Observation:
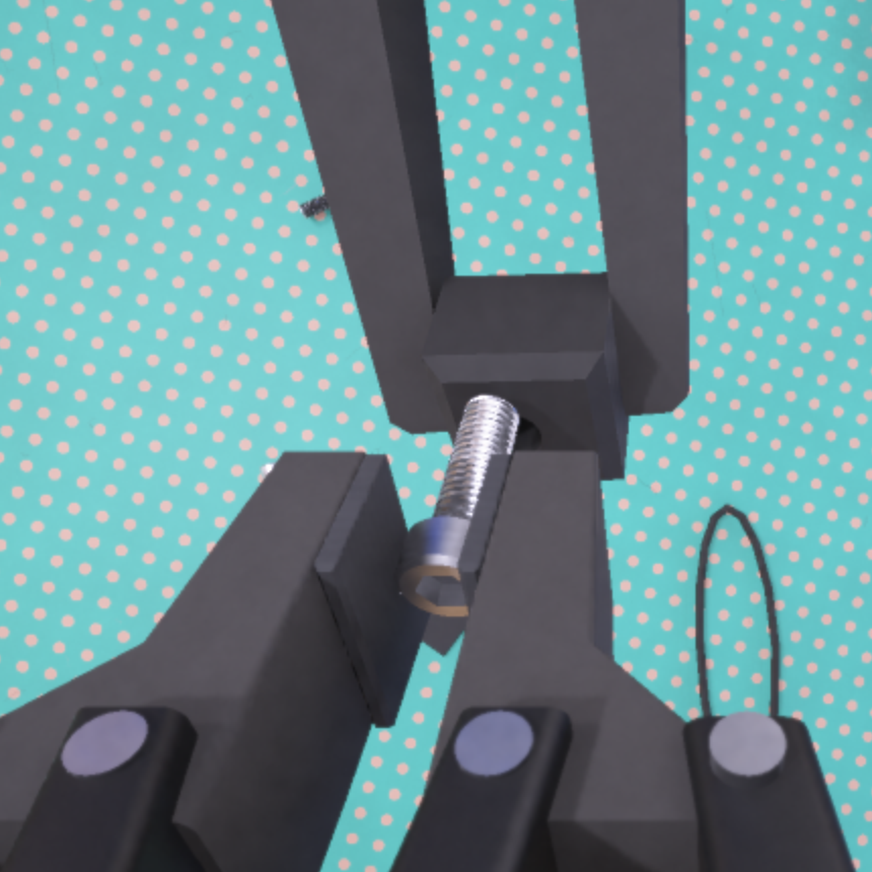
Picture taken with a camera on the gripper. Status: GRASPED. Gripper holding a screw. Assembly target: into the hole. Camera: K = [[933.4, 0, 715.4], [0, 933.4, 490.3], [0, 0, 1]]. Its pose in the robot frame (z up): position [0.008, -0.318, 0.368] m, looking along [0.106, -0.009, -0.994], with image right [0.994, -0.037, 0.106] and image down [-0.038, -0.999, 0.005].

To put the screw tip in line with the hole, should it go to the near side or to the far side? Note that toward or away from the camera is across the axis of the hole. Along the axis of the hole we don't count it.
far side
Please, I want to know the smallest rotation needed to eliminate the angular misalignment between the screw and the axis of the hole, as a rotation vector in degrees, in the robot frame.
[1, 1, 1]
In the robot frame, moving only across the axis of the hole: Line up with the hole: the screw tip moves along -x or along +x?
+x
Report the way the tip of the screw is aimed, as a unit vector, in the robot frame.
[0.12, 0.74, -0.66]
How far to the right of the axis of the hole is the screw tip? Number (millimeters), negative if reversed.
-3
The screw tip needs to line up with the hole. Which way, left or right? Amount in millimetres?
3 mm right
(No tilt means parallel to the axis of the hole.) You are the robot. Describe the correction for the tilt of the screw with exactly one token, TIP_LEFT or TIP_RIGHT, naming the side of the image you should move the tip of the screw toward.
TIP_LEFT
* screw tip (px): [492, 414]
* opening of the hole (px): [511, 435]
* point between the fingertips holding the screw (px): [459, 536]
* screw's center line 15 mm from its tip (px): [463, 521]
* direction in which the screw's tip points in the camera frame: [0.03, -0.75, 0.67]
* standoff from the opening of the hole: 2 mm
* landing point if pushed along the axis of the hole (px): [495, 400]
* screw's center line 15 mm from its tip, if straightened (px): [468, 522]
